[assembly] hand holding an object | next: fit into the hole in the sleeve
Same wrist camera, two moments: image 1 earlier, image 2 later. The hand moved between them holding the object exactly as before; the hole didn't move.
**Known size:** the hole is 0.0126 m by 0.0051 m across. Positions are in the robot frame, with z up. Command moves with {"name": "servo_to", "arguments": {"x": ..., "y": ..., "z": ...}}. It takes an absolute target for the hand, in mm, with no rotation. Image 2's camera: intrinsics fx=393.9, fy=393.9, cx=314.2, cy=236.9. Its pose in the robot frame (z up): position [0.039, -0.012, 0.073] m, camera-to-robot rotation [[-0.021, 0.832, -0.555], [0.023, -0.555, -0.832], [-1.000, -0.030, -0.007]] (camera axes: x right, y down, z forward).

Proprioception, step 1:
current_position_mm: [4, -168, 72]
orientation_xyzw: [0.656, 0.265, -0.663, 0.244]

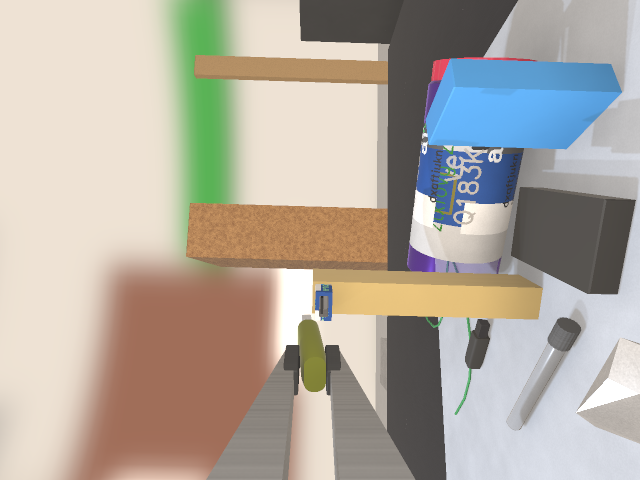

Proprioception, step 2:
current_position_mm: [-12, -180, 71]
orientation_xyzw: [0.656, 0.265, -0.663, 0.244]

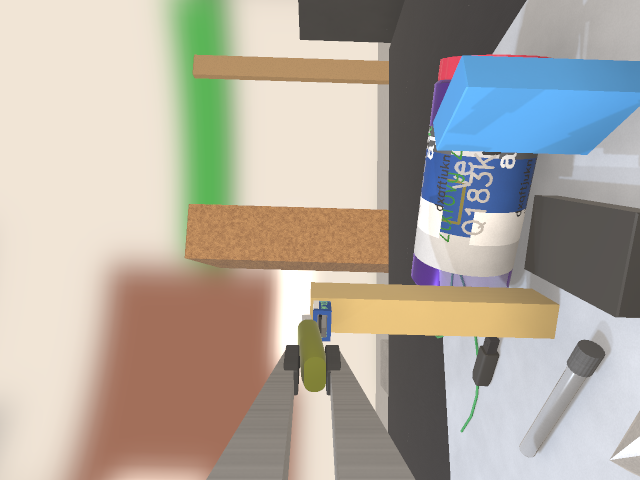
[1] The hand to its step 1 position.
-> {"name": "servo_to", "arguments": {"x": 4, "y": -168, "z": 72}}
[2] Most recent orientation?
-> [0.656, 0.265, -0.663, 0.244]
